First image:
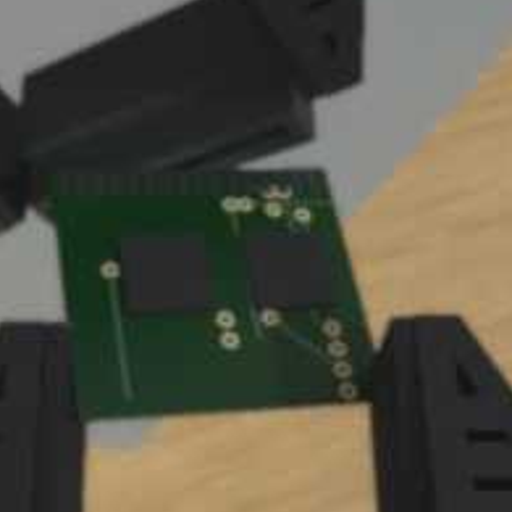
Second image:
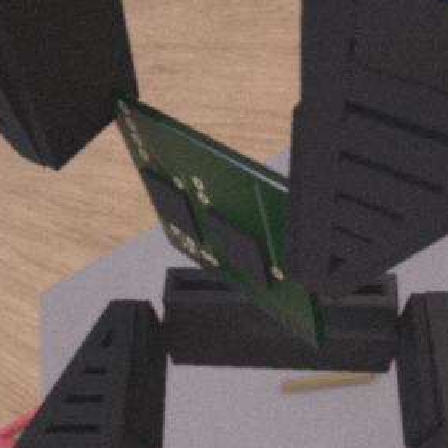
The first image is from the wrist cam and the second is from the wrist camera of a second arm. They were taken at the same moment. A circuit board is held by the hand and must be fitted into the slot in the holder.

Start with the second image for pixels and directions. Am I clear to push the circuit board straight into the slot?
No. Tilt the circuit board's tail end 7.7 degrees to the right and 4.8 degrees nearer to the camera, pivoting on its leading end. Roll it 40.6 degrees anticlockwise, as seen from its tail end. Move the circuit board 6.2 mm to the right and 2.9 mm further from the camera. Then slide it straight in.
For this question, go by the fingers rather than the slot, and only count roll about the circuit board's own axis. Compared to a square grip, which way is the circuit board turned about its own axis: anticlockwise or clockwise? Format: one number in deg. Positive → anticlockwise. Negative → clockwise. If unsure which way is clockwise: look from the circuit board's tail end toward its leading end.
-13.6
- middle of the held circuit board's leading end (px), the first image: [189, 172]
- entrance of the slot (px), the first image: [162, 176]
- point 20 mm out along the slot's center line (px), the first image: [160, 317]
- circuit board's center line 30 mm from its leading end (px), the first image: [235, 402]
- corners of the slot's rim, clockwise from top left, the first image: [50, 211], [283, 128], [290, 138], [59, 218]
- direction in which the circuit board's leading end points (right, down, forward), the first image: [-0.13, -0.88, 0.46]
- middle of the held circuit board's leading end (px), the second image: [241, 289]
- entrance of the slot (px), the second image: [279, 285]
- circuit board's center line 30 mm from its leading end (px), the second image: [190, 137]
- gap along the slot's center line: 3.8 mm
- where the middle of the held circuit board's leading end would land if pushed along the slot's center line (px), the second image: [242, 302]
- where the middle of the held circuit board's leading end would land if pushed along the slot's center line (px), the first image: [189, 147]
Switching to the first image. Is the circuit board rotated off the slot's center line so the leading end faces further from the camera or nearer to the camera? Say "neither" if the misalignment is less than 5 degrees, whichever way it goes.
neither
